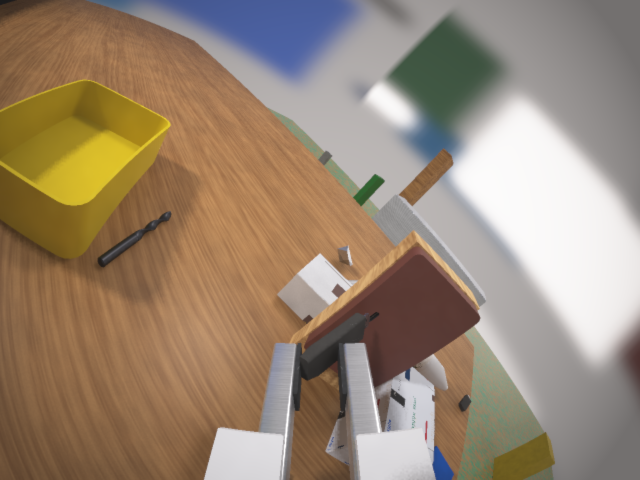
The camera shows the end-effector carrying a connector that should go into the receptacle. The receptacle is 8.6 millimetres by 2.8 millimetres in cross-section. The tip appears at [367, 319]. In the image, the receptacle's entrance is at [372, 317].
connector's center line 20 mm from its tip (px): [344, 338]

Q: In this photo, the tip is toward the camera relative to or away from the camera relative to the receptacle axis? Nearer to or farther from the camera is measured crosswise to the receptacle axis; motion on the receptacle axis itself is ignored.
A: toward

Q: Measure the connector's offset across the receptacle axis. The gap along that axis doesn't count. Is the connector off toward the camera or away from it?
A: toward

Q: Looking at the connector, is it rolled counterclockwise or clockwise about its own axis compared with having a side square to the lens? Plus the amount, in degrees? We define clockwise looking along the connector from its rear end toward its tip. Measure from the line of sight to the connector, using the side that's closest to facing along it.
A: 34° counterclockwise

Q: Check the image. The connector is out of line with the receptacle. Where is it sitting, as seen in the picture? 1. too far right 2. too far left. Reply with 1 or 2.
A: 2
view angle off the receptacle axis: 37°
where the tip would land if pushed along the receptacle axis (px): [368, 311]

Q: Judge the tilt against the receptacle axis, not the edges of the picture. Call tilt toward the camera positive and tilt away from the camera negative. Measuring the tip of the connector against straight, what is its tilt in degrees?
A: -3°

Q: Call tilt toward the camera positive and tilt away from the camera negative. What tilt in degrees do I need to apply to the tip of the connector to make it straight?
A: +3°

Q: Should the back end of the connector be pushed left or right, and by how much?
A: Right, 27°
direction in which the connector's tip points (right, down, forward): [0.65, -0.21, 0.73]

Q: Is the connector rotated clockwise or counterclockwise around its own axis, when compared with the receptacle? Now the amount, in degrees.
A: 40° counterclockwise

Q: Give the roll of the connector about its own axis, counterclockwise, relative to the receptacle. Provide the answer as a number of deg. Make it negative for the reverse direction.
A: +40
